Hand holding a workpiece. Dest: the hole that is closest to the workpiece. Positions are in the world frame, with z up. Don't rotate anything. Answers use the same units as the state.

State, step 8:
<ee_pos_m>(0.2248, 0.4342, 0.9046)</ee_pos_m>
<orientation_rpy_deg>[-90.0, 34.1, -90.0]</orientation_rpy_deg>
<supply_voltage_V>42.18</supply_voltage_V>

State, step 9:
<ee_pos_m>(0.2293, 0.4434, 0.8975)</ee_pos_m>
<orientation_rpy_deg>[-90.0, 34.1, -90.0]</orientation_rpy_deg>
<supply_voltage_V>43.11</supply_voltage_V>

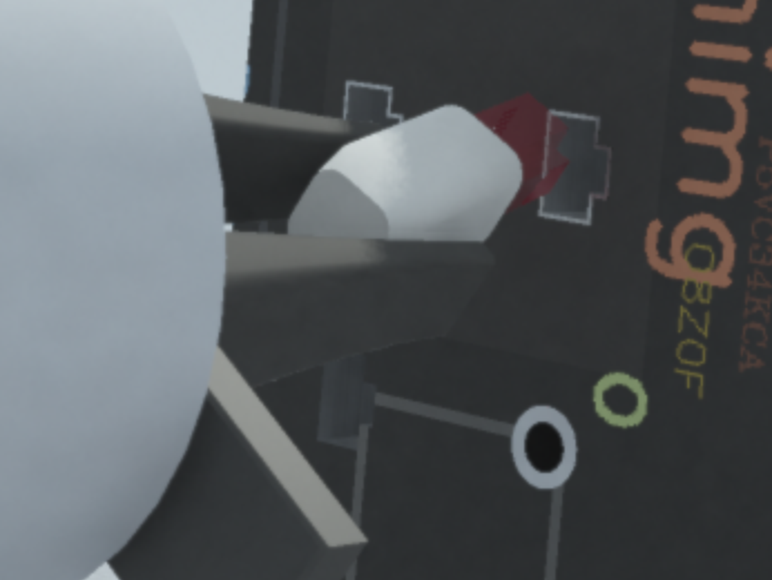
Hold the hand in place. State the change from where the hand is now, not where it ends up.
(0.0000, 0.0000, 0.0000)
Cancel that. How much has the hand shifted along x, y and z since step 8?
(0.0045, 0.0092, -0.0071)
